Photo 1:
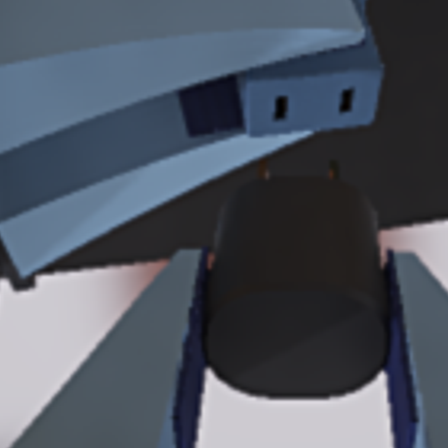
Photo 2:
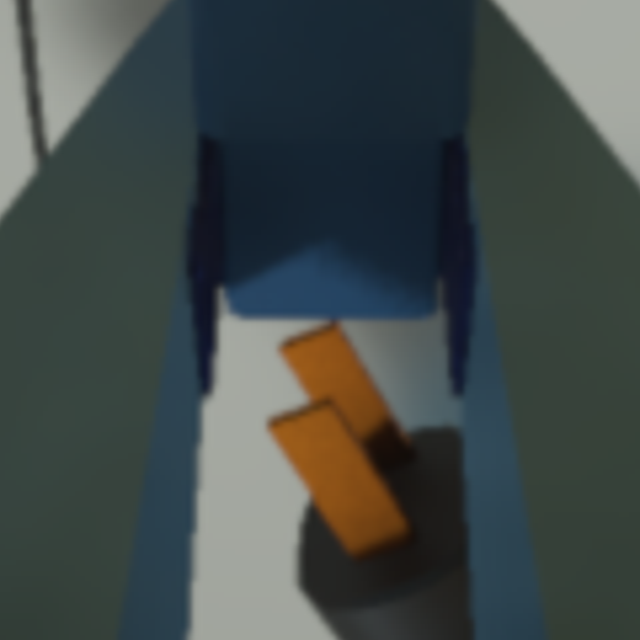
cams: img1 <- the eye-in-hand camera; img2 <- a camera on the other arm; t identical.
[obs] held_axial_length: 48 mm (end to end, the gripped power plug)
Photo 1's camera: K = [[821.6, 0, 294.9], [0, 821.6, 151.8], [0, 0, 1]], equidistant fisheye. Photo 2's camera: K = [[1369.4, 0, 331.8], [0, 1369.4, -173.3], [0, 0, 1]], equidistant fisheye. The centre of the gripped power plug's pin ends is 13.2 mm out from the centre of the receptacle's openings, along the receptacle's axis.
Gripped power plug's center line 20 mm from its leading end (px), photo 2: [395, 516]
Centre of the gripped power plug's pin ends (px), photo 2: [301, 369]
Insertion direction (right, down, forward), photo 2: [0.00, -0.92, -0.39]
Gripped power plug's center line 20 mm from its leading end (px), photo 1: [297, 234]
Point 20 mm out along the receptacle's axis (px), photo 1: [336, 193]
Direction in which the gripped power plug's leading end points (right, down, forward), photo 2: [-0.45, -0.88, -0.16]

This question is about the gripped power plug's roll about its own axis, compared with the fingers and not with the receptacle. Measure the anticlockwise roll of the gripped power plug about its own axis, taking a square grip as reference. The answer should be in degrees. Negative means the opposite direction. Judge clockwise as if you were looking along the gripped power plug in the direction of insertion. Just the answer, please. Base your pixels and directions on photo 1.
0

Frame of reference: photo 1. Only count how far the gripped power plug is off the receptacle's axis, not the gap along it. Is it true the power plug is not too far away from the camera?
No

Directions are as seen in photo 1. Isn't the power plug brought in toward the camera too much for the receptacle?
No
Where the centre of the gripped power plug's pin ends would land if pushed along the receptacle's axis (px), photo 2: [299, 264]
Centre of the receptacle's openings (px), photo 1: [314, 104]
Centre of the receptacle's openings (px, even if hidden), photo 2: [332, 224]

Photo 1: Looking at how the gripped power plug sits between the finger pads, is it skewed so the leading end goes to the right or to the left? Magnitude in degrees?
0°
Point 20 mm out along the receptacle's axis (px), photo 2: [332, 378]
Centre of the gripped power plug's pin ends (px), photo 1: [298, 173]
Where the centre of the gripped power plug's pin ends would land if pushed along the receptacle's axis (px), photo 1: [285, 117]

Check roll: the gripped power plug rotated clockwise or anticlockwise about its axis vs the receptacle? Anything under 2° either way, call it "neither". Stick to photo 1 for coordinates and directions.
neither

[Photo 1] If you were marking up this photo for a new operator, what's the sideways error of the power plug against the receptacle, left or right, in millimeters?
Left, 6 mm

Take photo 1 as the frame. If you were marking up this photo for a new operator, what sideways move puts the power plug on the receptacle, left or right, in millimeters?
Right, 6 mm

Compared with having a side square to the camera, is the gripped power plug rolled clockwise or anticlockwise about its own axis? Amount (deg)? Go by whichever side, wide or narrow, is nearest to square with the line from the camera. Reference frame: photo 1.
0°

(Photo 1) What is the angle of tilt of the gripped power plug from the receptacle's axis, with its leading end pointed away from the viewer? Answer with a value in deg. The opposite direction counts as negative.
29

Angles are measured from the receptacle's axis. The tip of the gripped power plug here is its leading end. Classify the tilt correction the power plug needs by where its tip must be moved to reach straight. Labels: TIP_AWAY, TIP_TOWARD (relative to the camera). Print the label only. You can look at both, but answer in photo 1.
TIP_TOWARD

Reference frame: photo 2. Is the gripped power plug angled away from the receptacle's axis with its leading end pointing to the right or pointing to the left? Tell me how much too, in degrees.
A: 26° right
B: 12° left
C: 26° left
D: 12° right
C

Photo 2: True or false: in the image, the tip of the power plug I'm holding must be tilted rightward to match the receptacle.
True
